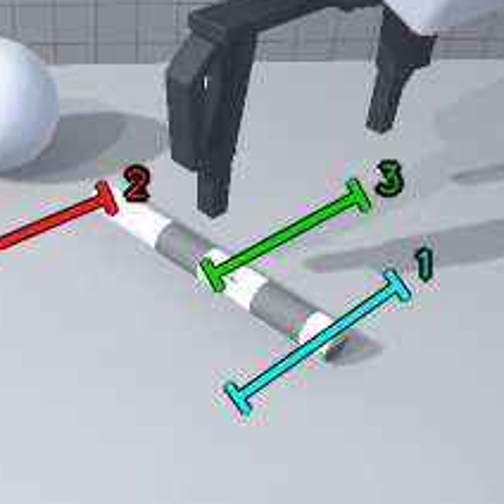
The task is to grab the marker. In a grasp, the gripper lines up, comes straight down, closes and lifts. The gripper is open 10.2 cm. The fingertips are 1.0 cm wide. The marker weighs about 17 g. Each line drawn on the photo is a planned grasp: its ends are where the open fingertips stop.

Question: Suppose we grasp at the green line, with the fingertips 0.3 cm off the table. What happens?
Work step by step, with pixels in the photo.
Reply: Open fingertips: (212, 274) and (358, 194)
Way in: a finger hits the marker at (206, 248).
Answer: A finger hits the marker on the way in.
